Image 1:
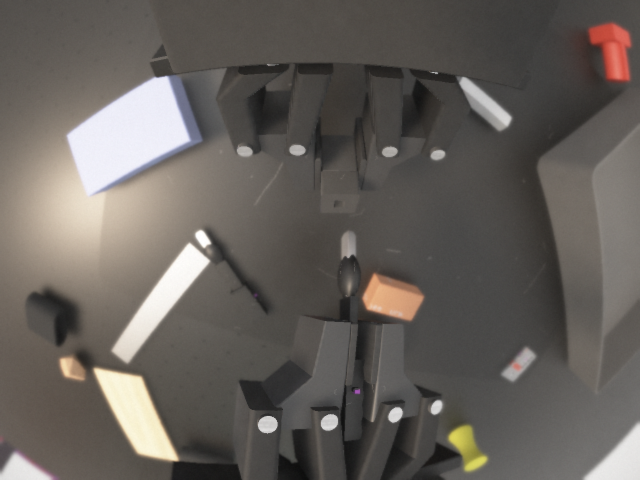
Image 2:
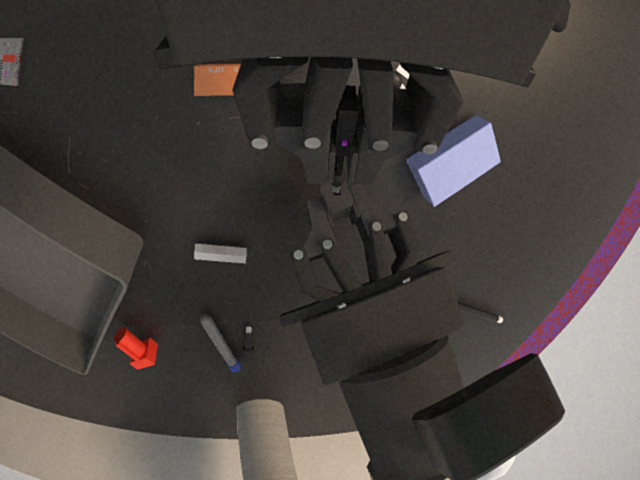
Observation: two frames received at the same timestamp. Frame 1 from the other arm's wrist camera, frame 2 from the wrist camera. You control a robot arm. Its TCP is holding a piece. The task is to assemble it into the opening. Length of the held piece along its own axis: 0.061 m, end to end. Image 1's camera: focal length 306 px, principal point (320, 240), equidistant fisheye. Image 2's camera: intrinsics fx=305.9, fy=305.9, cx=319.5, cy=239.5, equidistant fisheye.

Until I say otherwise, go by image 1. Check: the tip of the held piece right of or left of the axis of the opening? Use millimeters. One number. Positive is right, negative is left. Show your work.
Tip at (349, 232), opening at (339, 204)
Gap along the axis ≈ 11.6 mm
Pushed straight in, it lands at (347, 199)
Its miss has a component of 8.5 px right
Scale that way ≈ 3.02 px/mm
Offset = 8.5 / 3.02 = 2.8 mm
=> 2.8
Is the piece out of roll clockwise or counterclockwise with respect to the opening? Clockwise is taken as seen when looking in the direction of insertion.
Clockwise
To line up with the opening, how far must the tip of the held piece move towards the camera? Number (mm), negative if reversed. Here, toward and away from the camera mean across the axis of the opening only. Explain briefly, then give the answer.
Image 1: tip at (349, 232), opening at (339, 204)
Image 2: tip at (334, 189), opening at (336, 191)
Let g be the gap along the axis, d the offset away from image 1's camera, and s the offset to the right in image 1
s ≈ 2.8 mm
In image 1 it looks 8.9 mm out along the axis: 0.9 g + 0.44 d - 0.01 s = 8.9
In image 2 it looks 0.8 mm out along the axis: 0.4 g + 0.79 d - 0.47 s = 0.8
Solving: g = 11.4 mm, d = -3.1 mm
=> -3.1
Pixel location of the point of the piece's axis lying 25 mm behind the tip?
(348, 313)
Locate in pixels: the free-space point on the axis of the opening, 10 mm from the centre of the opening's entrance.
(340, 231)
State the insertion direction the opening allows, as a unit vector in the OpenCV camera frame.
[-0.01, -0.94, 0.33]
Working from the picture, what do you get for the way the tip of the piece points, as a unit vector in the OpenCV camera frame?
[0.04, -0.94, 0.33]
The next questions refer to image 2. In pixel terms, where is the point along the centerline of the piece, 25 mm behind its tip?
(339, 161)
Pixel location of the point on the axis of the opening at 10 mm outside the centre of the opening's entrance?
(337, 182)
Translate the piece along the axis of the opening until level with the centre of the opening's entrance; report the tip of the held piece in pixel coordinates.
(334, 198)
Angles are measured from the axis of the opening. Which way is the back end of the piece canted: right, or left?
It's canted right.
